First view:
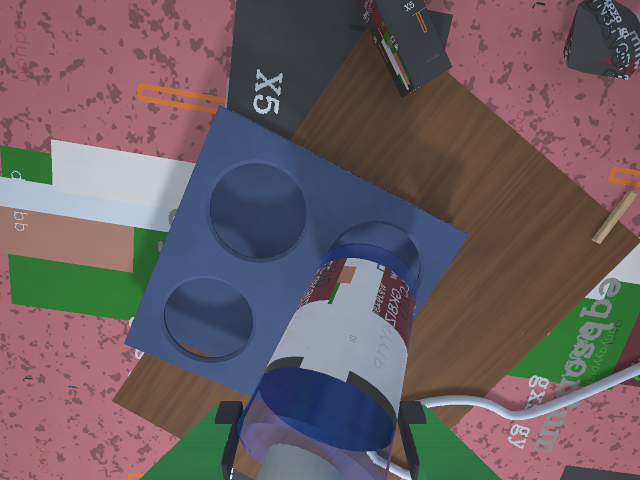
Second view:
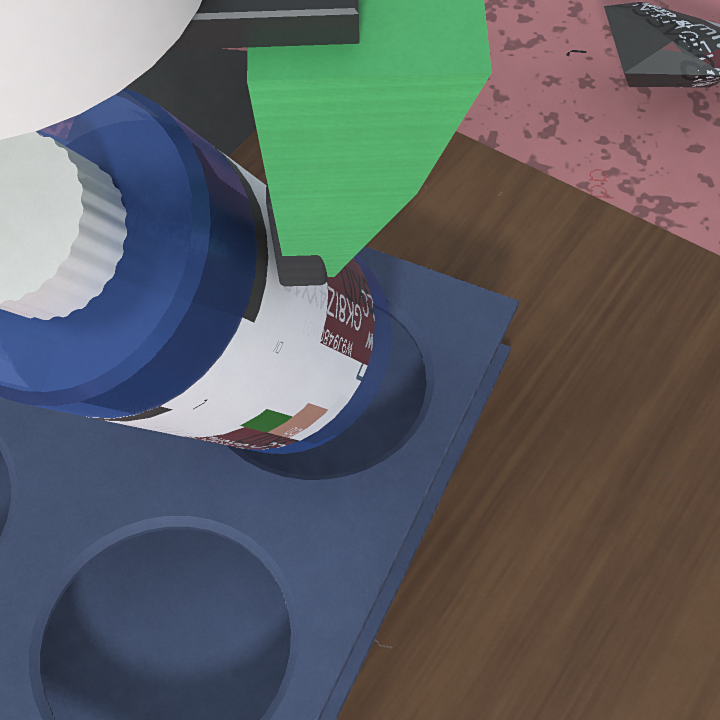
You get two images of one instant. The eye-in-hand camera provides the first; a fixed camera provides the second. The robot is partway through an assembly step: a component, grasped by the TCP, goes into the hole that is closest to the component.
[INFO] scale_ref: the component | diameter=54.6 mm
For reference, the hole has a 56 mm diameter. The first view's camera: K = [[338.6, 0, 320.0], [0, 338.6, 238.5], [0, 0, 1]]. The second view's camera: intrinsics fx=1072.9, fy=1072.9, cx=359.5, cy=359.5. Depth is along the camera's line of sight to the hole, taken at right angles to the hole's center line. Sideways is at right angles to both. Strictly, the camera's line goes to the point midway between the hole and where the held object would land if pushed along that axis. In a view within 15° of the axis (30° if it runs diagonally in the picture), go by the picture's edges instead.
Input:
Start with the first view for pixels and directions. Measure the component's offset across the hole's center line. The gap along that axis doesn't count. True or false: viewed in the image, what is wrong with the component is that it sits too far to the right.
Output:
False
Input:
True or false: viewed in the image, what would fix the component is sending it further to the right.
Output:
True
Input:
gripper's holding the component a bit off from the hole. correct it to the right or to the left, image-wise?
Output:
to the right
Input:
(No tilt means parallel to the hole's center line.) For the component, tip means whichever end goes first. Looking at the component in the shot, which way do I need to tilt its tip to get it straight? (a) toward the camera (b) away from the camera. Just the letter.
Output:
b
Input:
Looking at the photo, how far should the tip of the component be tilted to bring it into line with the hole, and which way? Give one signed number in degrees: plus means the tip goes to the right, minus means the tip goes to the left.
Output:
-26.3°
